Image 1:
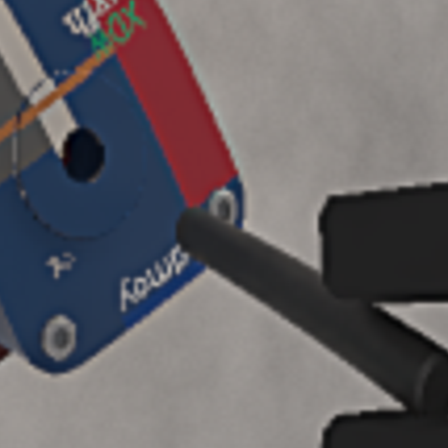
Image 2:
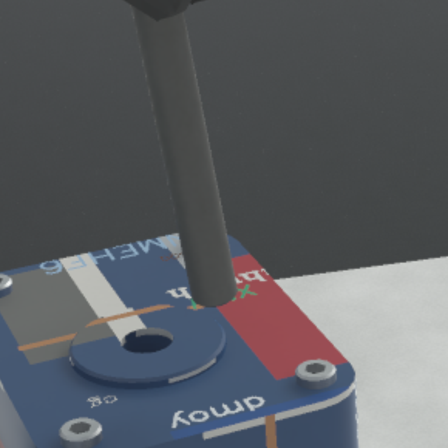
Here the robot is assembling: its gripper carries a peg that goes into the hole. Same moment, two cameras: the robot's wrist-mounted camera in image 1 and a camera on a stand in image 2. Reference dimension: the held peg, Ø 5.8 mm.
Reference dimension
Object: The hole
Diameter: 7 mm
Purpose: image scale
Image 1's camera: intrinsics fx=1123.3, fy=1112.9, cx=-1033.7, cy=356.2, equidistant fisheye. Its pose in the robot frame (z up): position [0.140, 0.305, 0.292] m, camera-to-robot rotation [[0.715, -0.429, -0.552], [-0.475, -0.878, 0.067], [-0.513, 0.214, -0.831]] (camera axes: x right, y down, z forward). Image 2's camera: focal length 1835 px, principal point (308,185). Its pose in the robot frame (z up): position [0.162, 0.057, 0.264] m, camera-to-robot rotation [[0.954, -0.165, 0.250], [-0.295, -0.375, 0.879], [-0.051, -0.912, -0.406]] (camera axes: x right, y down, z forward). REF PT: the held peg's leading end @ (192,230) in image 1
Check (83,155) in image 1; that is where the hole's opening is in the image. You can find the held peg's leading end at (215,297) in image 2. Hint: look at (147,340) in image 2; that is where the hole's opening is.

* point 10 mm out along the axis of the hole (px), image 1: (115,160)
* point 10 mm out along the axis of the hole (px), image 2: (140,272)
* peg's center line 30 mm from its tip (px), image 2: (171,81)
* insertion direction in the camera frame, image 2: [0.05, 0.91, 0.41]
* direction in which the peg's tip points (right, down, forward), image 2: [0.15, 0.87, 0.47]
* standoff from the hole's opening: 11 mm
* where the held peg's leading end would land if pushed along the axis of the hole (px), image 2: (221,372)
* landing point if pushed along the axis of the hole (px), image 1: (154,219)
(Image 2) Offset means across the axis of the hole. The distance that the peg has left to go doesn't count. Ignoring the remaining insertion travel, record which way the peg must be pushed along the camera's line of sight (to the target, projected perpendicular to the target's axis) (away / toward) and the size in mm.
Away, 10 mm
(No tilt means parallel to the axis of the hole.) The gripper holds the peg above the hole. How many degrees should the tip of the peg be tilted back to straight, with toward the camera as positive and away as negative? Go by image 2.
+4°
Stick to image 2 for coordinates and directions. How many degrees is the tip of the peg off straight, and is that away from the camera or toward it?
4°, away from the camera
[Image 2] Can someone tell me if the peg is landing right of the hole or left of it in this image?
It's landing right of it.
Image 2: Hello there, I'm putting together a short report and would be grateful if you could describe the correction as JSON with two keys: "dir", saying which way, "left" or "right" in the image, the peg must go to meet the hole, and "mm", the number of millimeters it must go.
{"dir": "left", "mm": 9}
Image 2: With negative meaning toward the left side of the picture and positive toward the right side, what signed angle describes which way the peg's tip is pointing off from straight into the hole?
+6°
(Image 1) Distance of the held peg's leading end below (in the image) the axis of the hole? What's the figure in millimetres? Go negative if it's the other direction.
6
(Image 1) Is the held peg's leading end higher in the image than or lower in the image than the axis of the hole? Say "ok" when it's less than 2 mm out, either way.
lower
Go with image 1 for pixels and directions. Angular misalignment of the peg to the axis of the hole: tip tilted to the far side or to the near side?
far side
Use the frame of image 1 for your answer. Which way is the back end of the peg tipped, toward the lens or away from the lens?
Toward the lens
